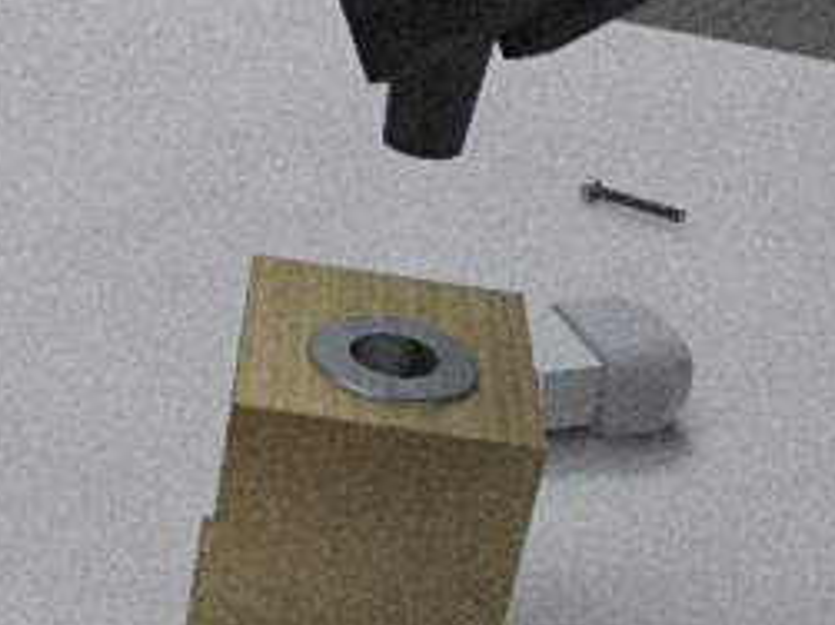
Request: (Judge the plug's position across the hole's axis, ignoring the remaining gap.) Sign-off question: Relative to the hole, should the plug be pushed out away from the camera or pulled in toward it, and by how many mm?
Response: Out away from the camera, 3 mm

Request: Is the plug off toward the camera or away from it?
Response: toward

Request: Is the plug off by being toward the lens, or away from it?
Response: Toward the lens, 3 mm.

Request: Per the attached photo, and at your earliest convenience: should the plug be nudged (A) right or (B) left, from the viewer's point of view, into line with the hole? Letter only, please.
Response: A

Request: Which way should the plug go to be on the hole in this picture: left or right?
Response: right

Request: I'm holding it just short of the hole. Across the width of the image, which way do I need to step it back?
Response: To the right.
